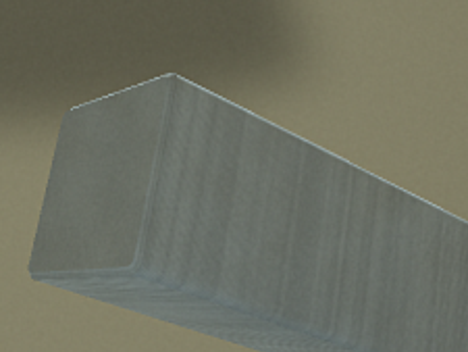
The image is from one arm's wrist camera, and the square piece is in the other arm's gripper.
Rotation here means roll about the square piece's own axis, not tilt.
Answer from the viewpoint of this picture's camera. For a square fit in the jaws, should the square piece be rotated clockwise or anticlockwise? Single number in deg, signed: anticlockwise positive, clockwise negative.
16
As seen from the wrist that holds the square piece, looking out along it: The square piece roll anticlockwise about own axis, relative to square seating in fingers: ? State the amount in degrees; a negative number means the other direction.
16
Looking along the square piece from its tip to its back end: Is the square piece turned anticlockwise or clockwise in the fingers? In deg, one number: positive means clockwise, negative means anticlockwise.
16
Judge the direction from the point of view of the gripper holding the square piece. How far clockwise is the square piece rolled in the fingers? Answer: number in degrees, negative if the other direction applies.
-16
